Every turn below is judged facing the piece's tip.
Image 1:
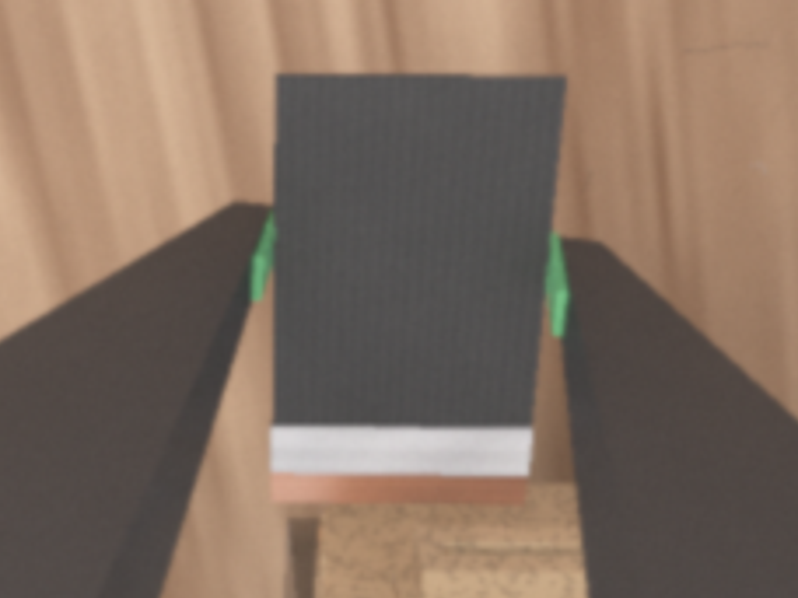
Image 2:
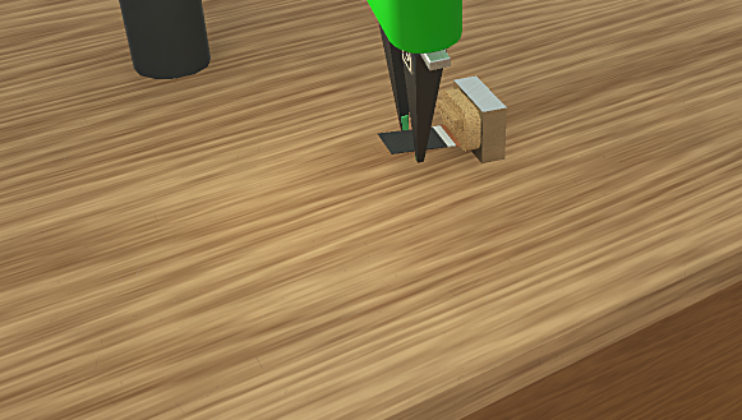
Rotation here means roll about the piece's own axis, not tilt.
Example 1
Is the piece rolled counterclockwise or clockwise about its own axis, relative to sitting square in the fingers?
Clockwise
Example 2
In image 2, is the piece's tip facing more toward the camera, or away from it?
Away
